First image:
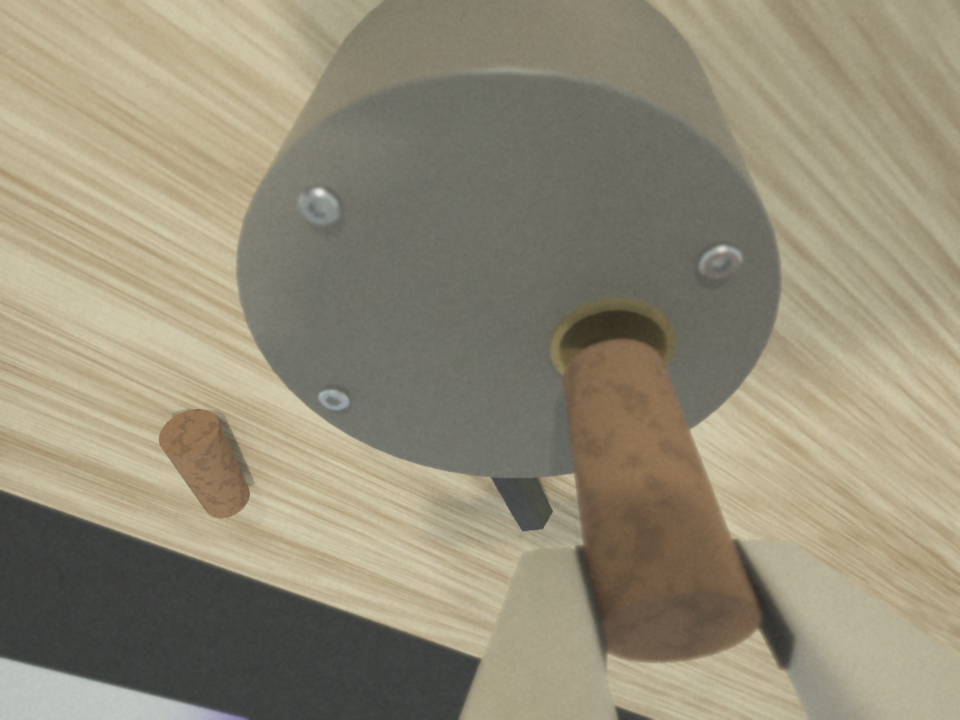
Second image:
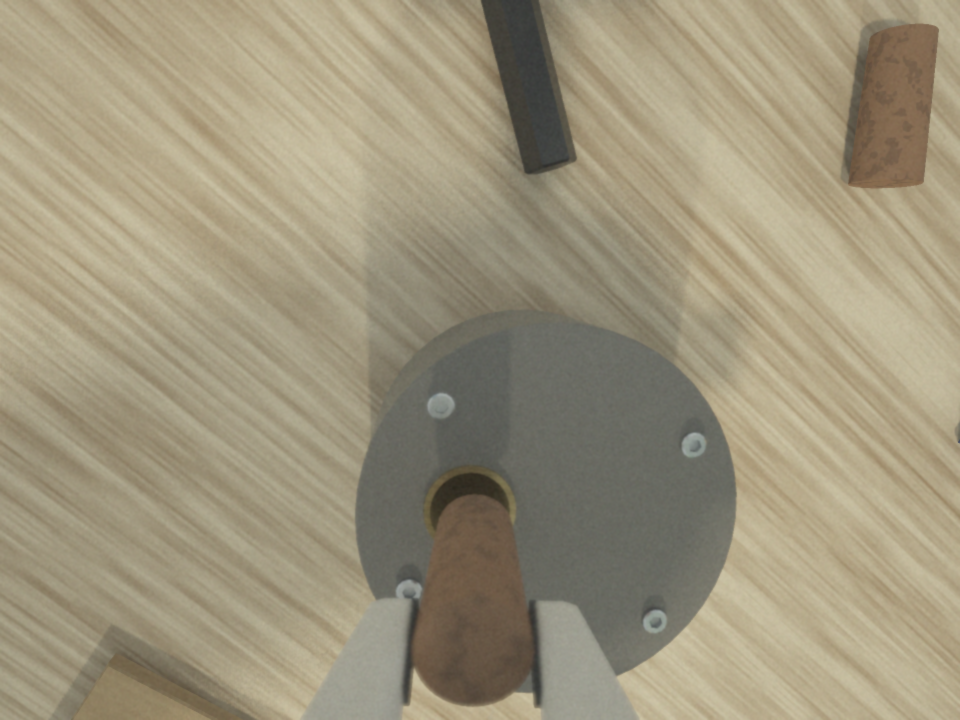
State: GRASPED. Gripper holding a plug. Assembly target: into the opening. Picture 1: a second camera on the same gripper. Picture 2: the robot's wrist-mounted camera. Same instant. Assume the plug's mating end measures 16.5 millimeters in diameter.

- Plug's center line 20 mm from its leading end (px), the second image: (474, 583)
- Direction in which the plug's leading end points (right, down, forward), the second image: [0.00, -0.18, 0.98]
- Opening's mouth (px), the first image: (612, 349)
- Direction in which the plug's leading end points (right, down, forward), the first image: [-0.02, -0.68, 0.73]
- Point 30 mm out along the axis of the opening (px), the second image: (483, 579)
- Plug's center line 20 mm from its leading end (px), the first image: (640, 486)
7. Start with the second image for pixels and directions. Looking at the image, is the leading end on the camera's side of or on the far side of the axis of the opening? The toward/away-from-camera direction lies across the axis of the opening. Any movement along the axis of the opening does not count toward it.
Far side
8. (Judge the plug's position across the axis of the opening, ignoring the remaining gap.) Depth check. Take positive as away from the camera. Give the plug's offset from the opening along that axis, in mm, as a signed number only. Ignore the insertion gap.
+1
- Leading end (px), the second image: (475, 530)
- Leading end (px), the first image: (613, 377)
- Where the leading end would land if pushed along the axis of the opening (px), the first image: (609, 344)
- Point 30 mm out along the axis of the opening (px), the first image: (631, 516)
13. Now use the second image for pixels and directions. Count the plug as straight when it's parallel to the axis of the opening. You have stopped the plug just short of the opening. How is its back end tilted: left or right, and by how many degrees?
Left, 6°
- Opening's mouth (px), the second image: (470, 511)
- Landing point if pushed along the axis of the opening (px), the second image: (472, 516)
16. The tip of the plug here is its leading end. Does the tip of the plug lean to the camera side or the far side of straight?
It leans to the camera side, by 2°.
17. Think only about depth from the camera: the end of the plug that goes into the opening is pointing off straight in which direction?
Toward the camera
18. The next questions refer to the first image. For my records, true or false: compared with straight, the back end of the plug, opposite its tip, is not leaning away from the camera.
True
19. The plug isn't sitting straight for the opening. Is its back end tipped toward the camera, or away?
Toward
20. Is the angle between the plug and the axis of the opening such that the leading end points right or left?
Left
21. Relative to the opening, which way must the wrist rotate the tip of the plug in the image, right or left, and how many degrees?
Right, 6 degrees
